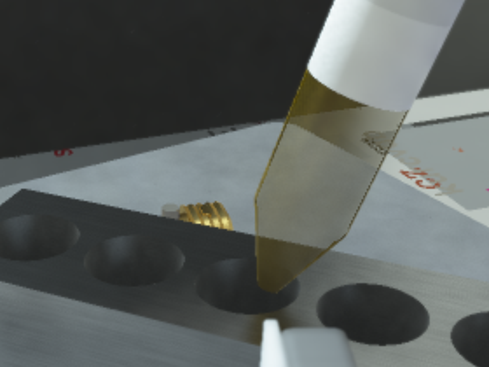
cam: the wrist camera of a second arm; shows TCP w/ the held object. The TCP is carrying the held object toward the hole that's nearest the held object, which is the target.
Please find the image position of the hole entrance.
(247, 284)

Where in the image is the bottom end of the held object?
(268, 285)

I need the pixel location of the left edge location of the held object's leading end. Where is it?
(257, 282)

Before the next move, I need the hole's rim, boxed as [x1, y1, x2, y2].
[194, 258, 300, 314]

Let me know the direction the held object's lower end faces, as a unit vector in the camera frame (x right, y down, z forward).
[-0.29, 0.77, 0.57]

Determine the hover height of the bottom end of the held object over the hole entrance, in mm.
3.2 mm

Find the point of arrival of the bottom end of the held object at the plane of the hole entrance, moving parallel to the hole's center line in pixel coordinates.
(267, 295)

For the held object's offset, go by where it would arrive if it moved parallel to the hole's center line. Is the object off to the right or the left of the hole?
It's off to the right.

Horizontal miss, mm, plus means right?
6.0 mm

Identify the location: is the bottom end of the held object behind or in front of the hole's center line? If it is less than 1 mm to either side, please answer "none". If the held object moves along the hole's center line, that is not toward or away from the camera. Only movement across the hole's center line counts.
in front

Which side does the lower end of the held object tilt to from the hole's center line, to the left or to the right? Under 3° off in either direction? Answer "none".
left

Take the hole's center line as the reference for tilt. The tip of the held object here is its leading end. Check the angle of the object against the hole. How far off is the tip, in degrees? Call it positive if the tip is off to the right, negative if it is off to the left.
-18°
